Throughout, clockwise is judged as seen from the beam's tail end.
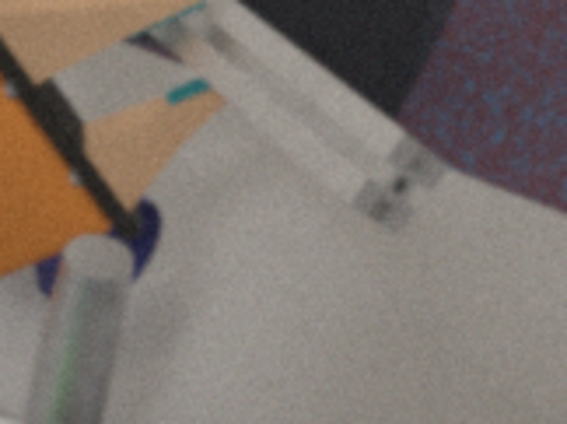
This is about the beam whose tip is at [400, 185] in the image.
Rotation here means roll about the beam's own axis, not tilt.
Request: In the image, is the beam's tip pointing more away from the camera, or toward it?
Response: Toward

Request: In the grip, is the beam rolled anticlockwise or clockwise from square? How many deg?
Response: Clockwise, 18 degrees
